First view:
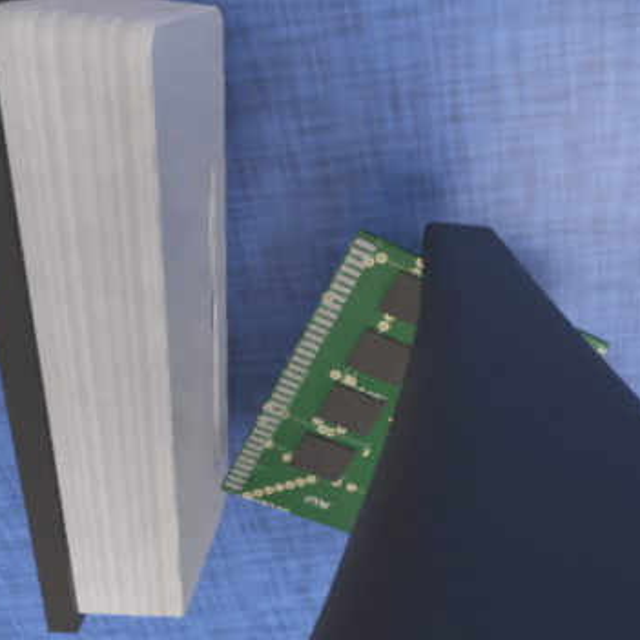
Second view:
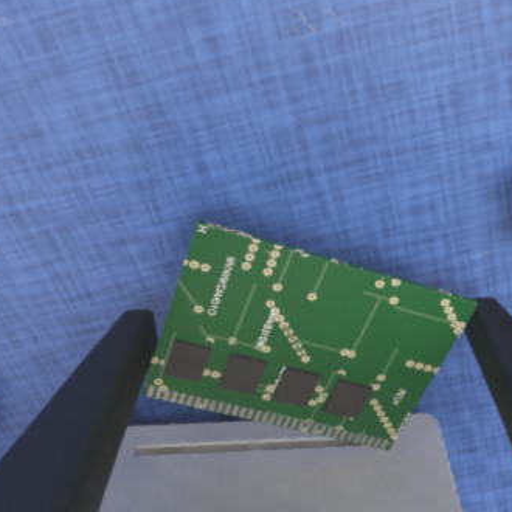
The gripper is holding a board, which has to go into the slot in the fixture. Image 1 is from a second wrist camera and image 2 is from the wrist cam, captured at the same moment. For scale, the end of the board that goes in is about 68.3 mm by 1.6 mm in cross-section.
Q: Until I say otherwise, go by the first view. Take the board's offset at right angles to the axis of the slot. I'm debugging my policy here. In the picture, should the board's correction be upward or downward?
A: Upward
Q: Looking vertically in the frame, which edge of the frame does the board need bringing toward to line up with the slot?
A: The top edge
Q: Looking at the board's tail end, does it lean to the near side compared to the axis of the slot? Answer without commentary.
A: no
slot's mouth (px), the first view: (214, 332)
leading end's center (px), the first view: (283, 369)
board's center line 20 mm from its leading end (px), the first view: (376, 406)
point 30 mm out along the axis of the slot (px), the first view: (367, 345)
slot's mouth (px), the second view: (258, 444)
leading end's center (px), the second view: (270, 421)
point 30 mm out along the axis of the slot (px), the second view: (252, 365)
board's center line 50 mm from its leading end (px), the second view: (338, 276)
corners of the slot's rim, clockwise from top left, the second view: (140, 446), (376, 436), (377, 443), (137, 454)
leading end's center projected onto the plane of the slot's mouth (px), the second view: (273, 458)
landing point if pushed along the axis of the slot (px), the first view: (208, 363)
